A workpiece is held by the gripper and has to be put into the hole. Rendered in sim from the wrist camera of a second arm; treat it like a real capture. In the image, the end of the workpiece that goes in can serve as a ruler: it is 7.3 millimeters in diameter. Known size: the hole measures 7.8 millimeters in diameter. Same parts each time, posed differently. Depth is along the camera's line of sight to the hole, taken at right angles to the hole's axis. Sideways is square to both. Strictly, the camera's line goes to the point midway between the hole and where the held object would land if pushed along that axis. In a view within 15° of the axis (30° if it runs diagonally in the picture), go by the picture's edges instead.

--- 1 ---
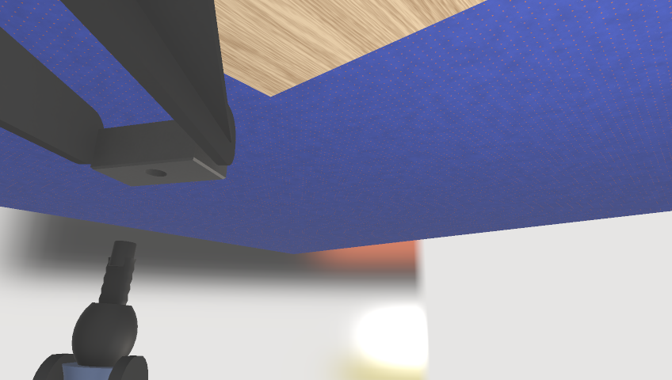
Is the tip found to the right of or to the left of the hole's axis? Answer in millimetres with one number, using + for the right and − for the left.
-5.9
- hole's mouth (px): (155, 172)

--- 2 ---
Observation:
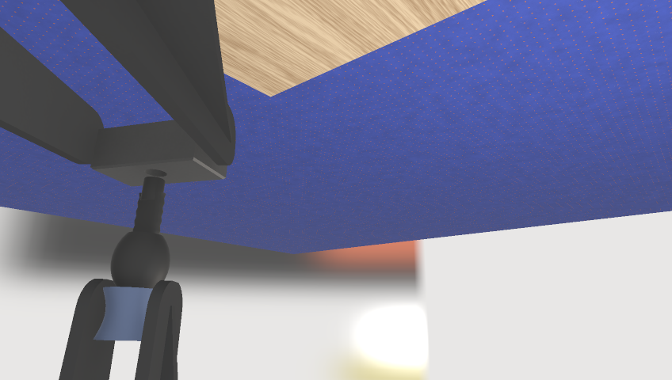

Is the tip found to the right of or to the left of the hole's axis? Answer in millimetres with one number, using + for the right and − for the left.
0.0
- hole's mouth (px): (155, 172)

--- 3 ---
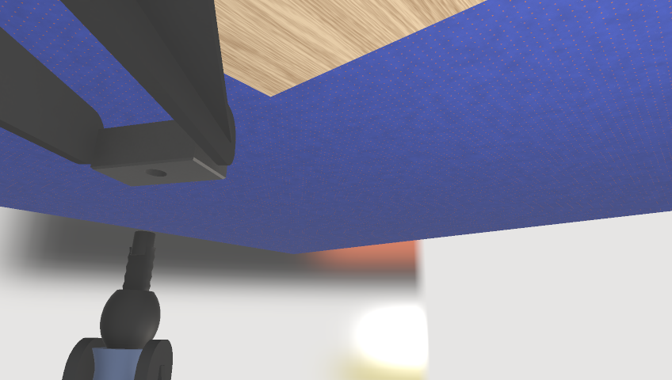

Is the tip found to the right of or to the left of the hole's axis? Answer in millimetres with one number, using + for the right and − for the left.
-0.2
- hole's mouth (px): (155, 172)

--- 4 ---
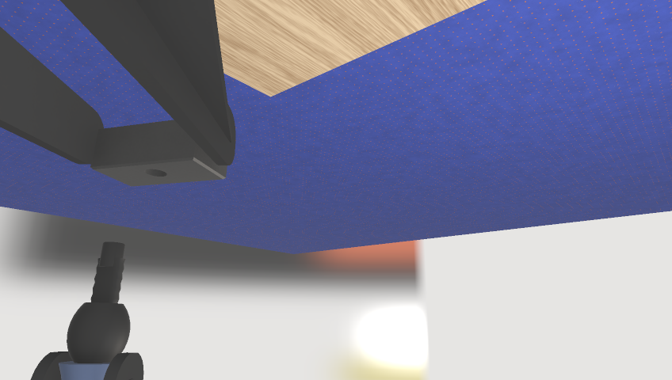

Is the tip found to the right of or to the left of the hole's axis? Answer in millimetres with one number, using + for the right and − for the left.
-9.6
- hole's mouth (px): (155, 172)

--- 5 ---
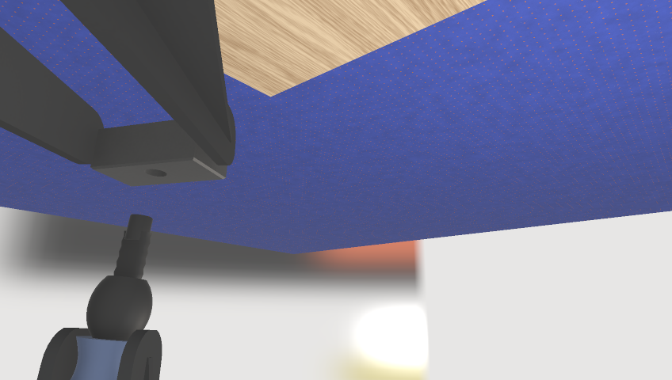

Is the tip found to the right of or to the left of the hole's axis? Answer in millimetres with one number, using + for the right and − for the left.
-2.2
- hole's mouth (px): (155, 172)

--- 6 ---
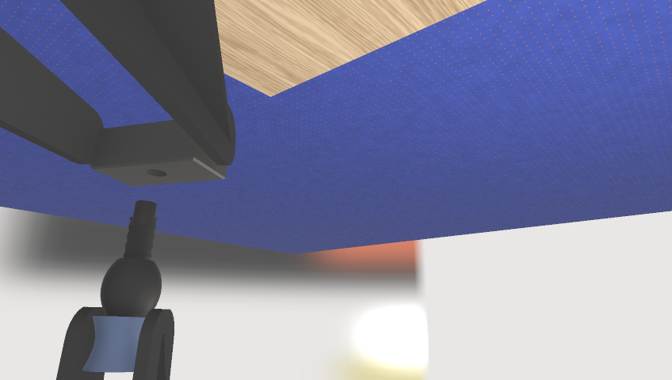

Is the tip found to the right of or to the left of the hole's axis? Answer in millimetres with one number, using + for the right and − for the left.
-1.5
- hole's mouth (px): (155, 172)

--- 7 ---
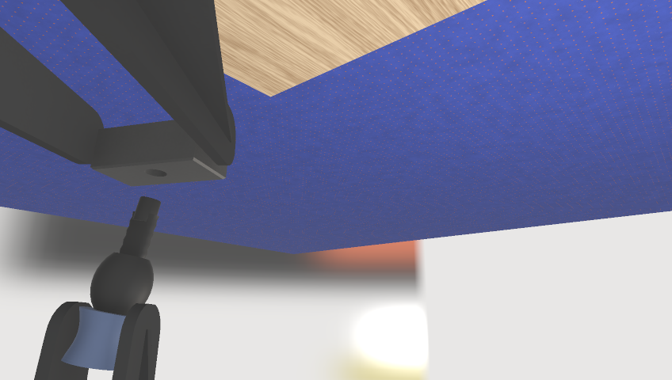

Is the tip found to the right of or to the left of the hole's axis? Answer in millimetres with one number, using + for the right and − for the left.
-0.2
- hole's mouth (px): (155, 172)

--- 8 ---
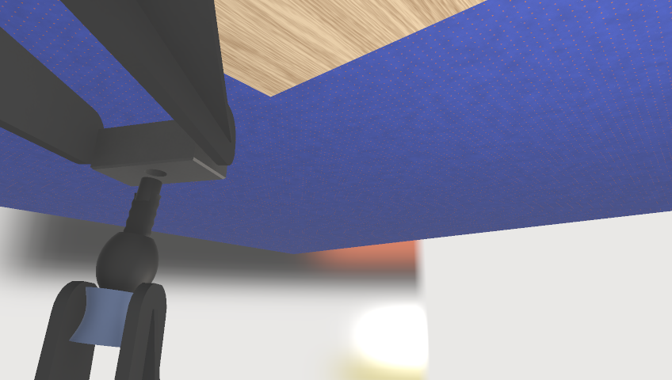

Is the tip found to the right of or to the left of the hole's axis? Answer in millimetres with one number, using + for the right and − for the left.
-0.9
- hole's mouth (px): (155, 172)
